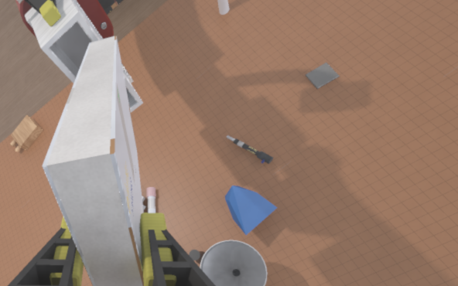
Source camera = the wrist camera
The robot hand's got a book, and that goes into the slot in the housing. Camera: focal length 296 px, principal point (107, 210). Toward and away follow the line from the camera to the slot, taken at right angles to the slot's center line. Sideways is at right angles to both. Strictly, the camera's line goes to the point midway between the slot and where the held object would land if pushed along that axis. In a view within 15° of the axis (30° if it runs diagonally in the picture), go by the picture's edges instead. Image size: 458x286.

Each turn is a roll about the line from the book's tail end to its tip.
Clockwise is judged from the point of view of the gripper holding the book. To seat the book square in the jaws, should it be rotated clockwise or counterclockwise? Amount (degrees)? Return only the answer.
Clockwise, 12.8°
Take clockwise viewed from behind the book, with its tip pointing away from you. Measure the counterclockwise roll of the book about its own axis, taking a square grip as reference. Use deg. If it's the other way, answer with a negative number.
12.8
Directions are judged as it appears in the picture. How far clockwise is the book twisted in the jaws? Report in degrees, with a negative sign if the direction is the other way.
-12.8
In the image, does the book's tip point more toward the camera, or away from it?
Away
